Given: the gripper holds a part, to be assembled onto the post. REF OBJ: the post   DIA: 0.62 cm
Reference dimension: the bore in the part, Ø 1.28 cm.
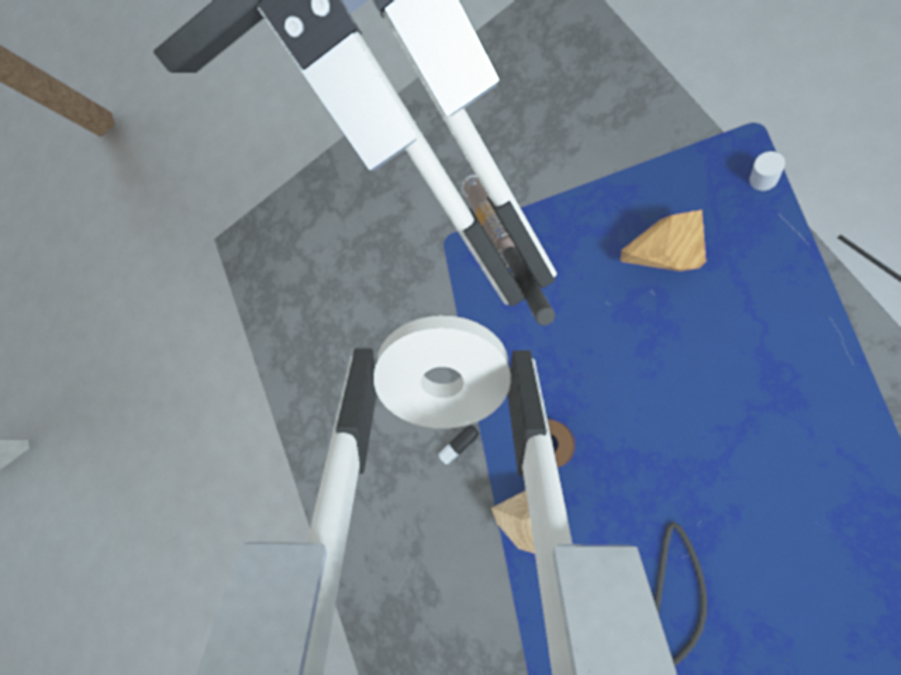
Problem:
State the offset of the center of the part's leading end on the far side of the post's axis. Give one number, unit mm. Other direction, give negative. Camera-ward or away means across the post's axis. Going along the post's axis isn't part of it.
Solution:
0
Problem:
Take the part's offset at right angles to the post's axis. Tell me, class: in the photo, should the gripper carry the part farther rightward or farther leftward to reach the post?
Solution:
It should carry it farther rightward.
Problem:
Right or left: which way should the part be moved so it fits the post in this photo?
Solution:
right
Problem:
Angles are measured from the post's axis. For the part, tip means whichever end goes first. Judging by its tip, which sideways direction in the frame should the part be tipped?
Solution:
Left
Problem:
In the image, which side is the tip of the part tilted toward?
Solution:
Right
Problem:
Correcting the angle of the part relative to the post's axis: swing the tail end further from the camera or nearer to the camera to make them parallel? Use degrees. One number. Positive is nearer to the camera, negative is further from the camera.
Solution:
3
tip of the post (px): (545, 317)
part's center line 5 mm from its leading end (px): (442, 380)
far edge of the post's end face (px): (547, 324)
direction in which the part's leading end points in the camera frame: [0.00, -0.62, 0.79]
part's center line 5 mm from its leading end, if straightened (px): (444, 378)
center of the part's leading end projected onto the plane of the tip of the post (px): (440, 355)
